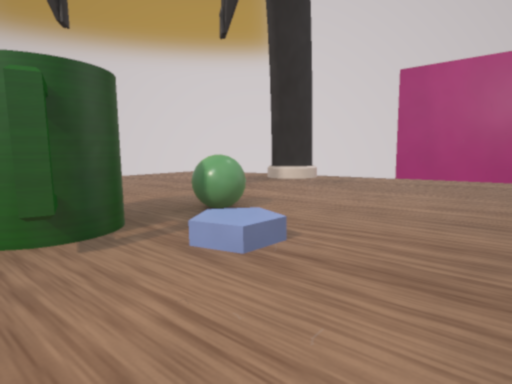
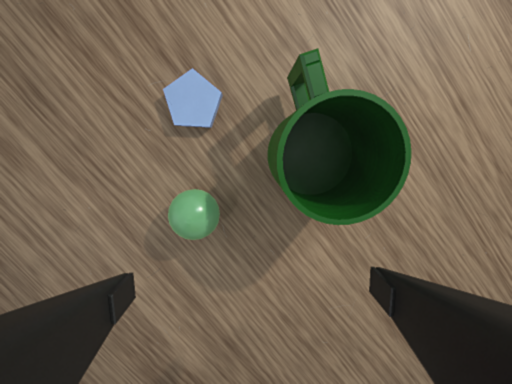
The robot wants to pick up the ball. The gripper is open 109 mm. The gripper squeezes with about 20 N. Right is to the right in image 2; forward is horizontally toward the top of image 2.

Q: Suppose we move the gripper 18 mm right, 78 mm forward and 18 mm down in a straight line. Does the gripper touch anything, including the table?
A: No
